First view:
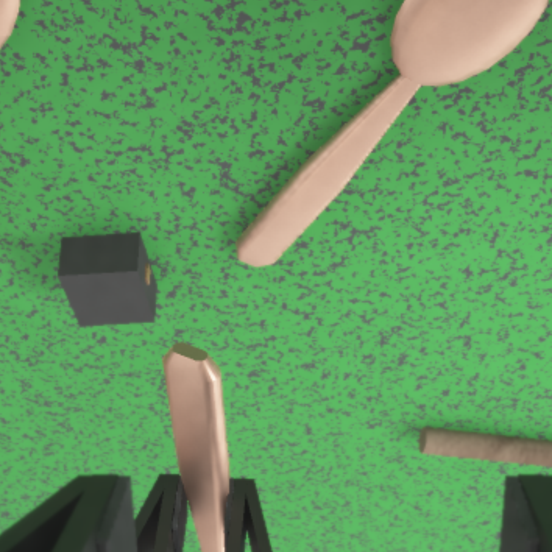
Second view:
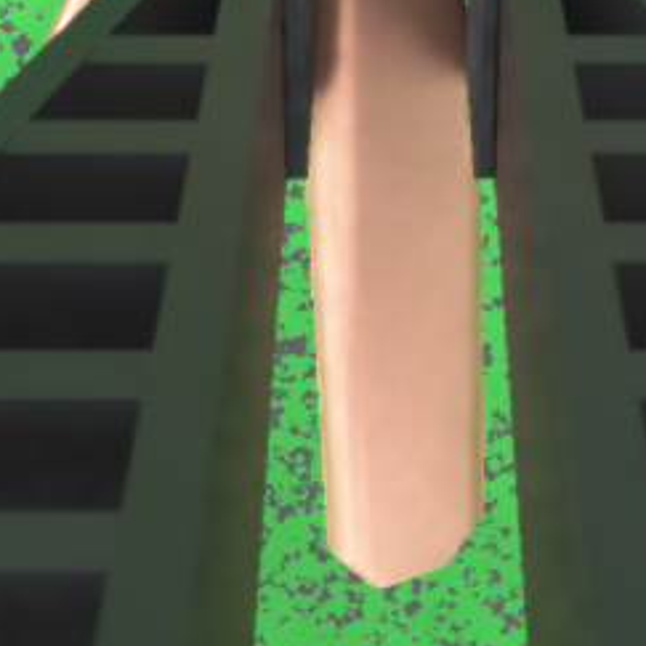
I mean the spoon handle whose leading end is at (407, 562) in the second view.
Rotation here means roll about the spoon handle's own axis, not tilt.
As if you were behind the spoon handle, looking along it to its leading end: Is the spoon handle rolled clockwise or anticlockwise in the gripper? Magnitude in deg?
Anticlockwise, 24.4°
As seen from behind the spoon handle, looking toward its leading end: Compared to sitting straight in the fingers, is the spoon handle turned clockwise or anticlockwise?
Anticlockwise
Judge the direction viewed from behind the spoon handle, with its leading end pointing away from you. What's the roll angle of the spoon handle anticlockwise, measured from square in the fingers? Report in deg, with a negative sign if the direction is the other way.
24.4
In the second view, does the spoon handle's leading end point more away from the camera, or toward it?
Away
